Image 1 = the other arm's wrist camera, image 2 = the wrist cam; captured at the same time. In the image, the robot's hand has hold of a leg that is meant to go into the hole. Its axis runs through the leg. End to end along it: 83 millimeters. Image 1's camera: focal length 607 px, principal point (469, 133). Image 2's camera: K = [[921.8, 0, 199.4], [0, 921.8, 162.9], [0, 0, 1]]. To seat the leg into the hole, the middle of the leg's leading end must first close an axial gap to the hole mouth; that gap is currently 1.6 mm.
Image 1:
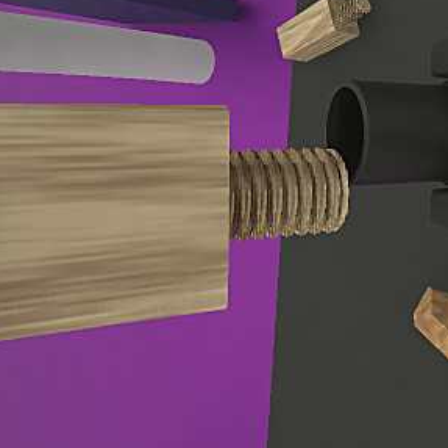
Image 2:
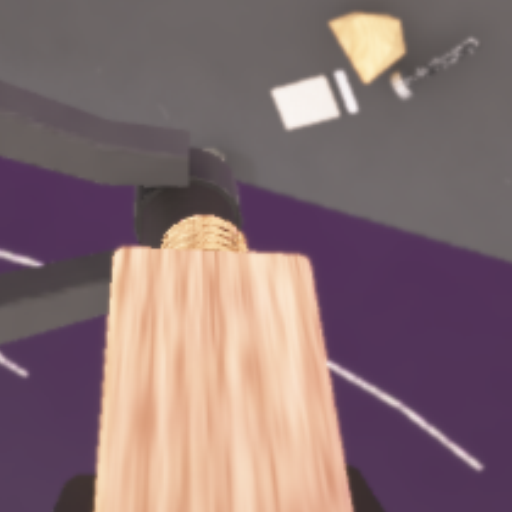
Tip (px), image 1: (332, 189)
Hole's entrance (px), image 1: (344, 132)
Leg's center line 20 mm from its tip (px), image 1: (221, 196)
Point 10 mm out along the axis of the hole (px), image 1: (291, 132)
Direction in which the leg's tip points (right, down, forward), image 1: [0.80, 0.00, 0.60]
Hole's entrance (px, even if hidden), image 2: (192, 292)
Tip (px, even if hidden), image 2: (203, 250)
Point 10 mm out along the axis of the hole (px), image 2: (194, 326)
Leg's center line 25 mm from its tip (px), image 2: (206, 338)
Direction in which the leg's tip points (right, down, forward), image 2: [-0.02, -0.47, 0.88]
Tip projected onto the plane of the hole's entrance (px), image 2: (202, 245)
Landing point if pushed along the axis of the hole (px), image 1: (340, 189)
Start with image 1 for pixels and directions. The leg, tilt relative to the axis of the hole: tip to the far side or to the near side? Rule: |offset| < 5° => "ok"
ok
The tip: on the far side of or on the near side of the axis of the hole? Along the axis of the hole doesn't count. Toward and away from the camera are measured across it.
Far side
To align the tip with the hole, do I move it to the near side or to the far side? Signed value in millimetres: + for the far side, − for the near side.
-2.1
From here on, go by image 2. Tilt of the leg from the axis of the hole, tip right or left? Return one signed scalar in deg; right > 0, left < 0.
1
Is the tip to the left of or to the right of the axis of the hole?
Right
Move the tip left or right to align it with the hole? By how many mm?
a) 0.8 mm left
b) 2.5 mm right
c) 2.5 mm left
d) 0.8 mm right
c
